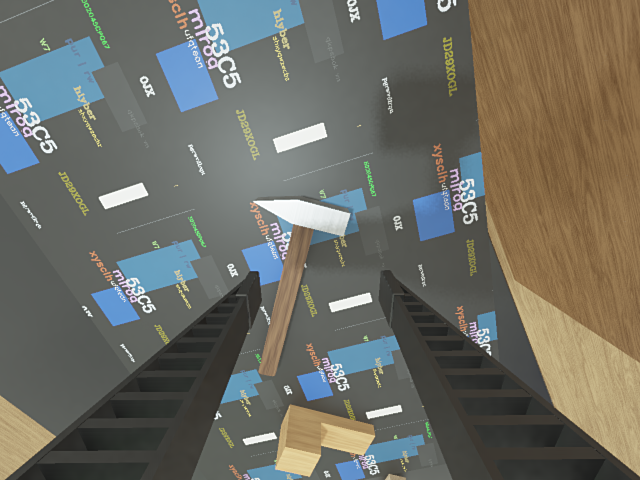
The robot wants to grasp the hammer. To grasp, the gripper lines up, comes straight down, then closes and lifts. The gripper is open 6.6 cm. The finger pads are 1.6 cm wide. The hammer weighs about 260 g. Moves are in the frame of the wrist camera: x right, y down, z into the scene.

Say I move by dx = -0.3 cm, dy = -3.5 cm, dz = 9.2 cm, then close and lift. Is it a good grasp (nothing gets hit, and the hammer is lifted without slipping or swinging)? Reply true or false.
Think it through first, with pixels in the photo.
Open fingertips: (280, 229) and (352, 229)
Their height above the table: 1.2 cm
Way in: clear.
The fingers overlap it by 0.9 cm from their tips.
Width at the pads: 5.1 cm
Once gripped, the pads press on it about 15° from head-on.
Weight: about 260 g
Center of mass: (306, 226), 1.0 cm horizontally from the middle of where it's gripped
The pads can hold that.
Answer: true

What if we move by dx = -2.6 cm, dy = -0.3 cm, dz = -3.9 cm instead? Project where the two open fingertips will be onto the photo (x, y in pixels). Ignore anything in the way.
(174, 296) and (338, 294)

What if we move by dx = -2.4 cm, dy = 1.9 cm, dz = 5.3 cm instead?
(245, 298) and (331, 298)

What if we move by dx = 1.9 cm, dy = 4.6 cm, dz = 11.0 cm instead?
(306, 312) and (372, 312)

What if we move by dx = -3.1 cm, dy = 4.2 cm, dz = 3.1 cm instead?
(225, 340) and (322, 339)
